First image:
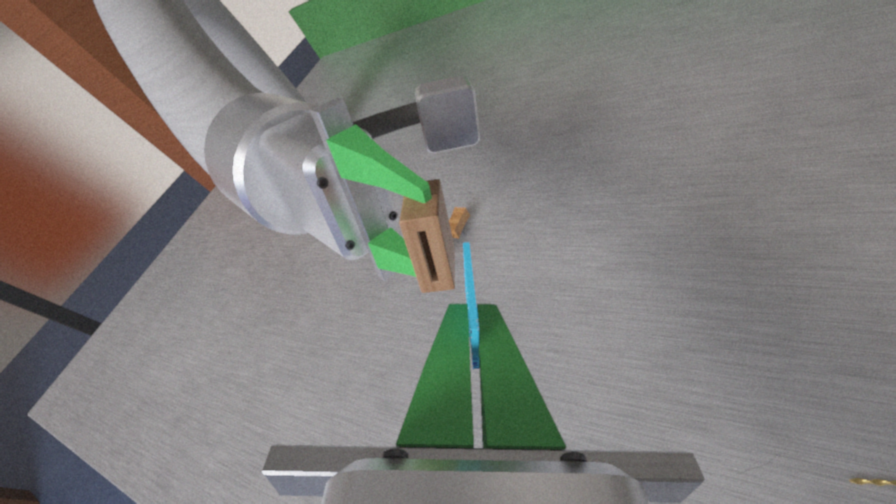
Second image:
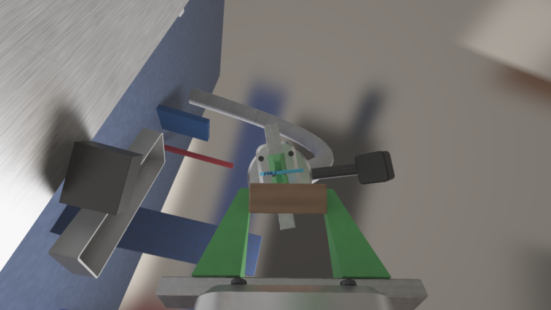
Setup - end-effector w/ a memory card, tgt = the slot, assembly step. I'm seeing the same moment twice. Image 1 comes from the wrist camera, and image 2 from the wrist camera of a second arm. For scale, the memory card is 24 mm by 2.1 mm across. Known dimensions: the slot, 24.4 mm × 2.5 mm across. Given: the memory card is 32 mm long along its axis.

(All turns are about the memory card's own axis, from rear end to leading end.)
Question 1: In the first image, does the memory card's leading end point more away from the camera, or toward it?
away
